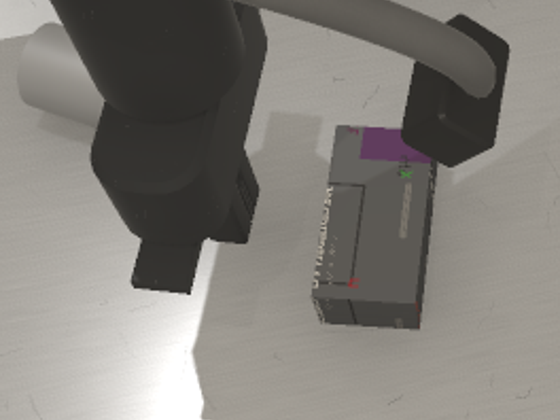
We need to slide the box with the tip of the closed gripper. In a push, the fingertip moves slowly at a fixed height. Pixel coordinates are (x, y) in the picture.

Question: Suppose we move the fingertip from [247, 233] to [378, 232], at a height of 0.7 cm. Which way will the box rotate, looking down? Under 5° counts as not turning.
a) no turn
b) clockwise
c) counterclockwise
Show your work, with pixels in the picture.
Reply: In the picture, it goes mostly right.
The center of mass is at [377, 226]. Projected to the push's height, it's at [379, 233].
The push's line passes through the center of mass.
Pushing right, through the center of mass, slides it with almost no turn.
Answer: a
